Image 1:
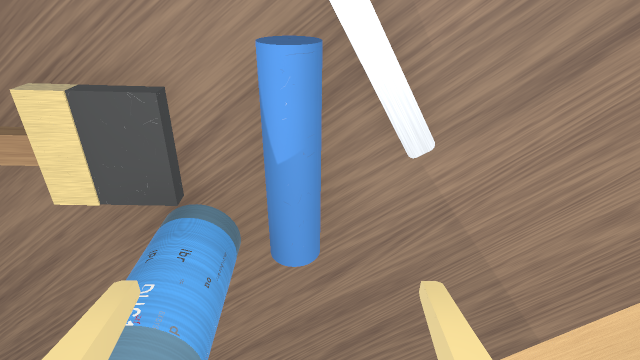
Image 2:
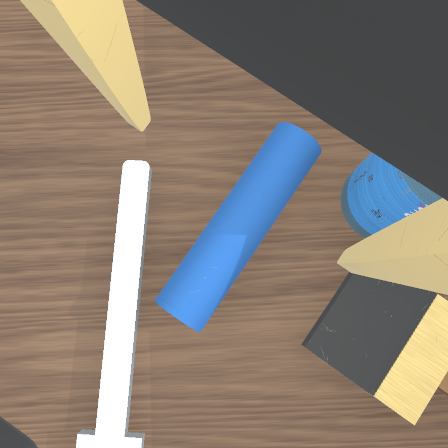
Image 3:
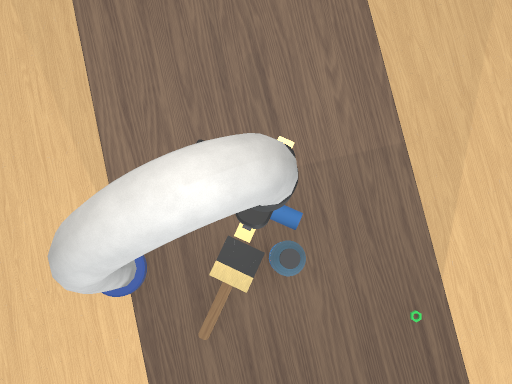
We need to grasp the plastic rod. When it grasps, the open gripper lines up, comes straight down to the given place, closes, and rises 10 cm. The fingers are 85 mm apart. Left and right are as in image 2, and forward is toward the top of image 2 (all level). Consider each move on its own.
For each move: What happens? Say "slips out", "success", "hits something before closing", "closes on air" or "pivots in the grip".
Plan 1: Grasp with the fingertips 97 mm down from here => success
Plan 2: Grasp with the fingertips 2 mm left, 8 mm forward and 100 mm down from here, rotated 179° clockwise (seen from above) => success
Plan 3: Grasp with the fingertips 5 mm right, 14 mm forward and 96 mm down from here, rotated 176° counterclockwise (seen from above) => success
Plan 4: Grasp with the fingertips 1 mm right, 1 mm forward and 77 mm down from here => closes on air
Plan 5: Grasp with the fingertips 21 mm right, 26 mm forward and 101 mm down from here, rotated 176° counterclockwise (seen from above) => success
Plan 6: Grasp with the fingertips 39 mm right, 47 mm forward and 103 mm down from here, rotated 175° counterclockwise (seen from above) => hits something before closing
